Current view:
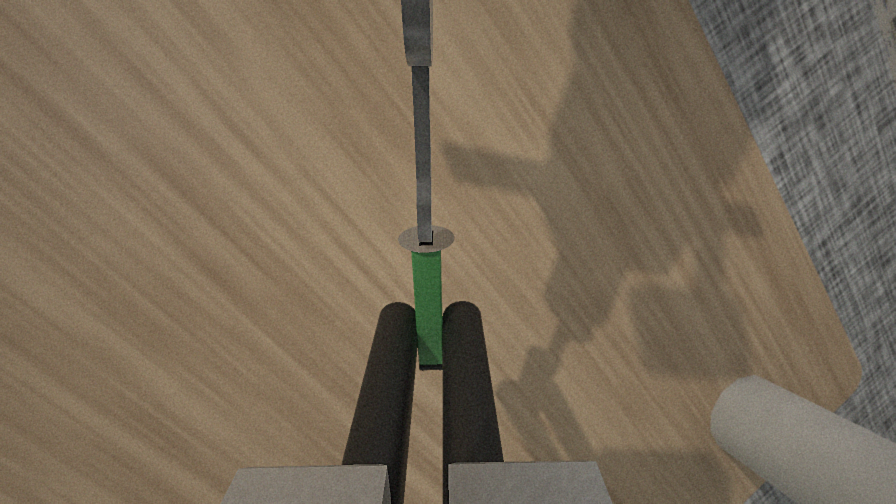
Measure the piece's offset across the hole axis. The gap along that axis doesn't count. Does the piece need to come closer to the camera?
No.
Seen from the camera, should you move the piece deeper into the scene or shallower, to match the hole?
Deeper
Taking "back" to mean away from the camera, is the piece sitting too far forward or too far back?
too far forward
